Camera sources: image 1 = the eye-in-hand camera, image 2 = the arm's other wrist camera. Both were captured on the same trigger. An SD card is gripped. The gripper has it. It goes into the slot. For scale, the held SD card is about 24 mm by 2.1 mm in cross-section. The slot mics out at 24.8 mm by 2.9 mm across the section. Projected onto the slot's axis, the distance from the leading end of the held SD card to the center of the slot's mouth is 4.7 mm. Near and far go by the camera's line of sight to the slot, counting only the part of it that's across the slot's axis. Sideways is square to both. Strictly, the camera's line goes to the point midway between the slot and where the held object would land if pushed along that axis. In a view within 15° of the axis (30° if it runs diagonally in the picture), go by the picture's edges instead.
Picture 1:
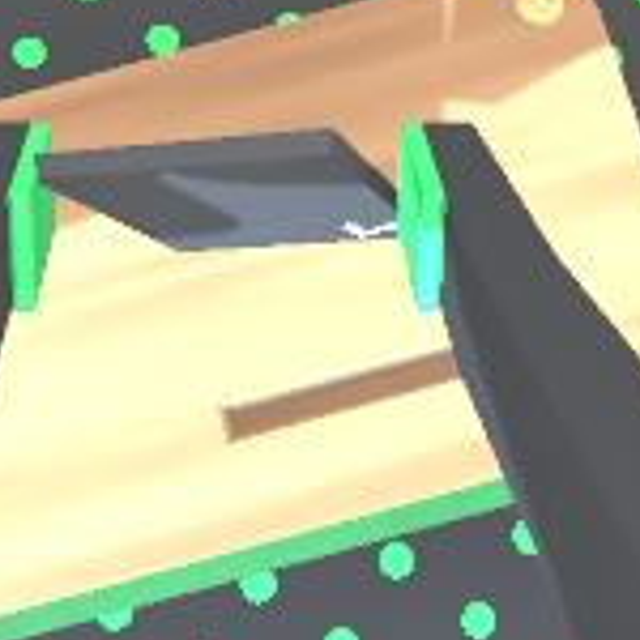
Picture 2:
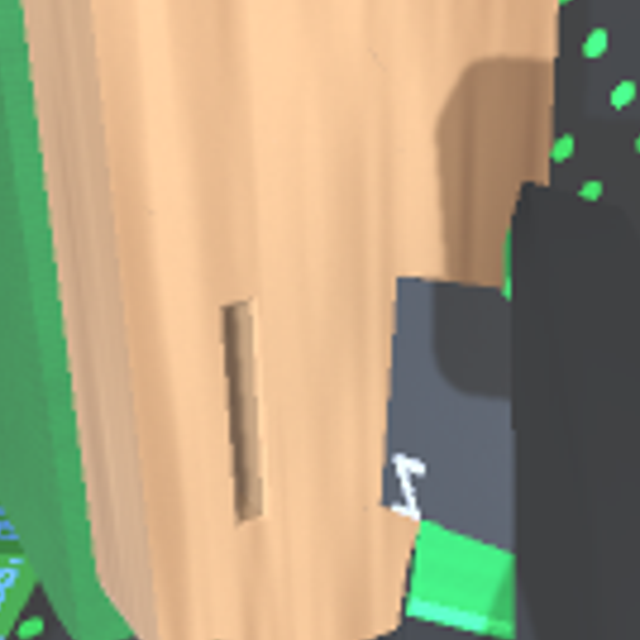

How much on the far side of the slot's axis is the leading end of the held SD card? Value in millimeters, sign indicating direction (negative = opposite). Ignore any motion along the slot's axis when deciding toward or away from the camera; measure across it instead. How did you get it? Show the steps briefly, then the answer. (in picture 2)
Leading end at (395, 391), slot at (246, 418)
Gap along the axis ≈ 4.7 mm
Pushed straight in, it lands at (373, 374)
Its miss has a component of 67.0 px away from the camera
Scale that way ≈ 7.66 px/mm
Offset = 67.0 / 7.66 = 8.7 mm
Answer: 8.7
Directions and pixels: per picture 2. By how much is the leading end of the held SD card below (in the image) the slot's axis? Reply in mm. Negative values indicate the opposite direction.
-11.9
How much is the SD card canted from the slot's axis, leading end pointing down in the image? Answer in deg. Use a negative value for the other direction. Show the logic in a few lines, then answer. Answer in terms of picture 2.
Leading end at (395, 391)
10 mm back along its center line: (452, 405)
If it were straight, that would be at (448, 432)
The difference has a component of 22.5 px up in the image
At about 10.13 px/mm, that's 22.5 / 10.13 = 2.2 mm
Its tail end leans asin(2.2 / 10) = 13° that way, so its leading end points down in the image
Answer: 13
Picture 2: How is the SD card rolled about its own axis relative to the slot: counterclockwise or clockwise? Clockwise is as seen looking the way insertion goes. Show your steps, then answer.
Across its leading end, its midline runs from (387, 505) to (404, 276)
Matched to the slot, that would run from (412, 499) to (378, 278)
So it's rolled about 15° clockwise
Answer: clockwise
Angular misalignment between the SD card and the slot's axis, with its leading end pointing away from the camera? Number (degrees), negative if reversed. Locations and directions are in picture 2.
9
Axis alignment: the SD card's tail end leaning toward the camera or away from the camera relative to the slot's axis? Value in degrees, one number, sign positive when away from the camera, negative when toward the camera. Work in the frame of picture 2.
-9
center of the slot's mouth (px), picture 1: (353, 387)
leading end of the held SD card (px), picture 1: (298, 234)
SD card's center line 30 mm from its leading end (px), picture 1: (186, 160)
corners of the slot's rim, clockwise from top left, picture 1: (222, 407), (474, 338), (483, 367), (230, 437)
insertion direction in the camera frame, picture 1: [0.06, 0.22, 0.97]
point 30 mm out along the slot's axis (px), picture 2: (400, 561)
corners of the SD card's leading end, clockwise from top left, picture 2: (395, 275), (412, 276), (396, 504), (379, 505)
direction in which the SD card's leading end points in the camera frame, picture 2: [-0.62, -0.15, 0.77]
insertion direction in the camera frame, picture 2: [-0.57, -0.41, 0.71]
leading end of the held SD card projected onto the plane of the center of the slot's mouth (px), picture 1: (299, 243)
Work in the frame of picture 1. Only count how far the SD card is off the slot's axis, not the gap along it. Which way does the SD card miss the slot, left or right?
left
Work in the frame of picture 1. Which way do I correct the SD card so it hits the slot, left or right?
right
